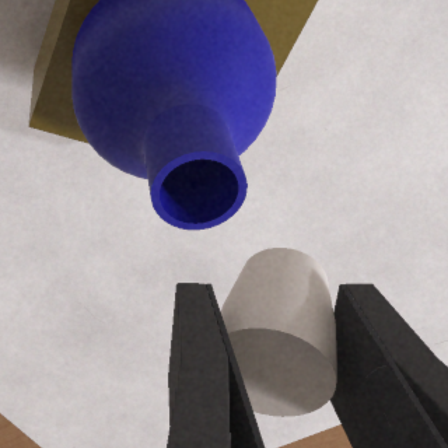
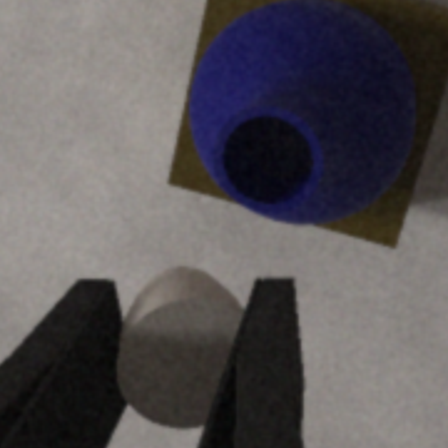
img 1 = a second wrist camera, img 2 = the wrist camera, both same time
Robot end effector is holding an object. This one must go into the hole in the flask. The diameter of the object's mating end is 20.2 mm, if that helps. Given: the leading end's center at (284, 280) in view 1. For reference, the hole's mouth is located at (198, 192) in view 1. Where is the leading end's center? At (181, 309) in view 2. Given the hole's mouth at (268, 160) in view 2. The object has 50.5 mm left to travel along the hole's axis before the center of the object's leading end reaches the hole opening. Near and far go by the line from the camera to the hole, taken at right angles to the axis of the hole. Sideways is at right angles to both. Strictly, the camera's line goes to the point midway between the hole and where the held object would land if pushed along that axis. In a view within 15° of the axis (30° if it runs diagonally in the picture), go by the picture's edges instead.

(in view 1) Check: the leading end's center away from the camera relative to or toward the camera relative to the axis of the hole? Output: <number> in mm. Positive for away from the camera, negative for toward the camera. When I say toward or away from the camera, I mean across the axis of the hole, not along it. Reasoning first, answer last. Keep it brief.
View 1: leading end at (284, 280), hole at (198, 192)
View 2: leading end at (181, 309), hole at (268, 160)
Let g be the gap along the axis, d the offset away from view 1's camera, and s the offset to the right in view 1
s ≈ 12.3 mm
In view 1 it looks 20.4 mm out along the axis: 0.6 g + 0.8 d - 0.04 s = 20.4
In view 2 it looks 4.2 mm across the axis (right is positive): -0.88 d - 0.48 s = 4.2
Solving: g = 50.1 mm, d = -11.5 mm
Final answer: -11.5

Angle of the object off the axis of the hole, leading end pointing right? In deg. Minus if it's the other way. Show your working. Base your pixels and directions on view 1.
Leading end at (284, 280)
20 mm back along its center line: (271, 356)
If it were straight, that would be at (312, 359)
The difference has a component of 38.4 px left
At about 5.99 px/mm, that's 38.4 / 5.99 = 6.4 mm
Its back end leans asin(6.4 / 20) = 19° that way, so its leading end points right
Final answer: +19

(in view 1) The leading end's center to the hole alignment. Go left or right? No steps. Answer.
Left
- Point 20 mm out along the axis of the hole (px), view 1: (211, 240)
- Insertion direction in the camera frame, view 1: [-0.01, -0.60, 0.80]
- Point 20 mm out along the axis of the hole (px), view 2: (250, 182)
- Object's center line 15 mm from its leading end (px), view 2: (187, 341)
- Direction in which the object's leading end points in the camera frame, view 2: [-0.33, -0.26, 0.91]
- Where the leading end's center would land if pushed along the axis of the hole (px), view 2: (241, 223)
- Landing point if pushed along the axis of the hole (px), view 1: (235, 143)
